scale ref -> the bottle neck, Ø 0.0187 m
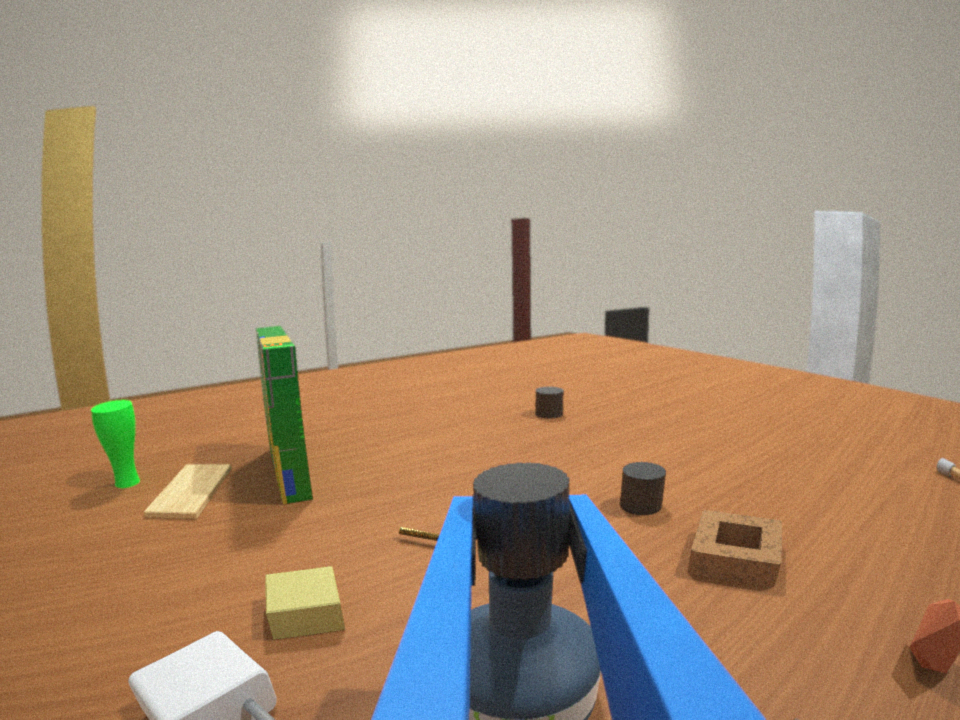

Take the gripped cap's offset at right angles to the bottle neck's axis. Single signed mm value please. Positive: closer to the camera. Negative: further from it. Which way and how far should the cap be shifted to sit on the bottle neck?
-4
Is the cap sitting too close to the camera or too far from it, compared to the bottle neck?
Too close
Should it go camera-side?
No.
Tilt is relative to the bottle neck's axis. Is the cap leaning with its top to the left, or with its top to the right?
Top to the left
